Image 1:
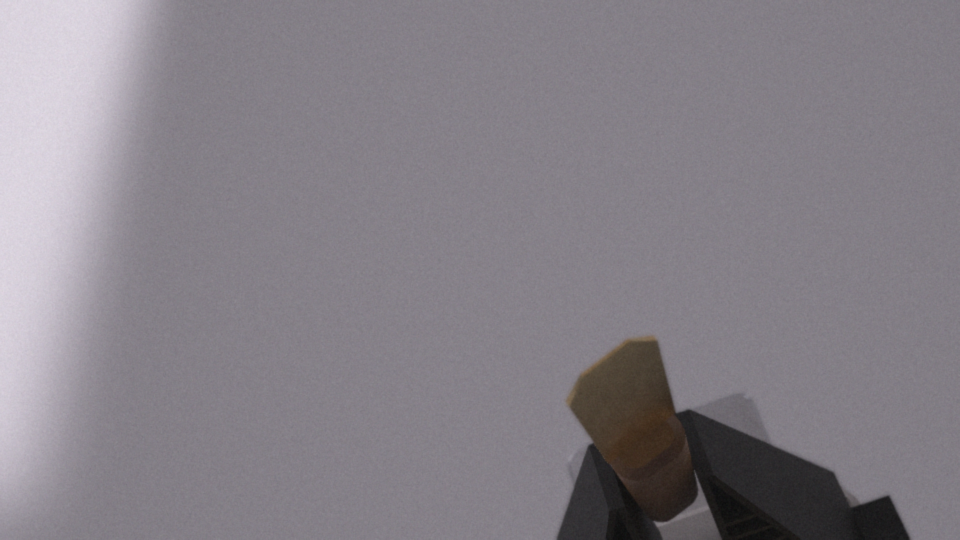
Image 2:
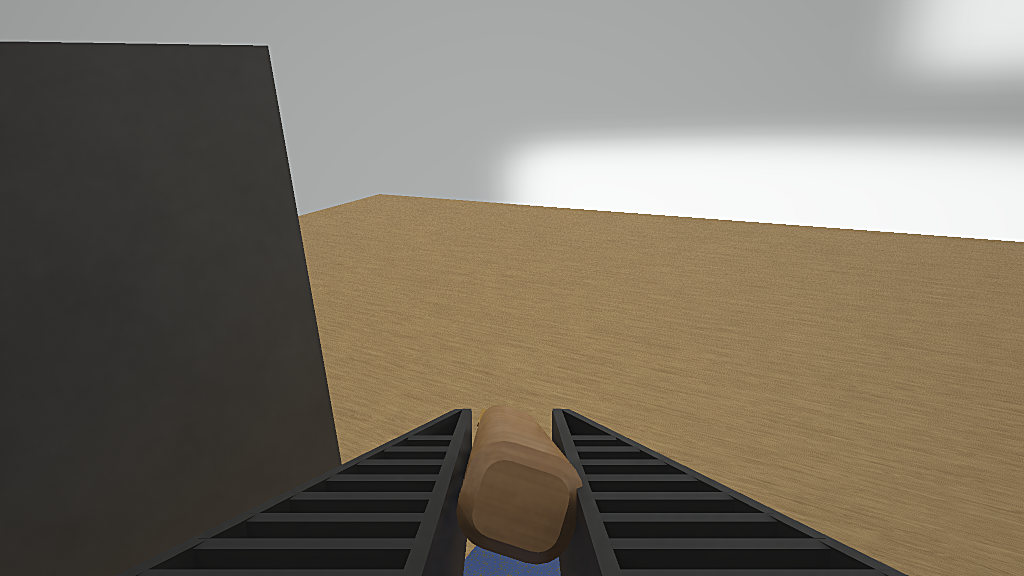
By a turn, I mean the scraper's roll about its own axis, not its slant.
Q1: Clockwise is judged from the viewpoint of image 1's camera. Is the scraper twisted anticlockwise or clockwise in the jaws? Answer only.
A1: Anticlockwise

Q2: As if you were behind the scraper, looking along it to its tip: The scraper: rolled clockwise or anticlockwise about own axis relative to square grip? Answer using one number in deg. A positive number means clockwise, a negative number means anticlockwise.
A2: +18

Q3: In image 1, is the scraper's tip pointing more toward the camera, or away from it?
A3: Toward

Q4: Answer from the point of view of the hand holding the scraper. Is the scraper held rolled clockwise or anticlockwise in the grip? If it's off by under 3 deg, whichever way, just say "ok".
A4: Clockwise

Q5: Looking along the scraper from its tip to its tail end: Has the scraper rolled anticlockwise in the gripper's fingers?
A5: Yes
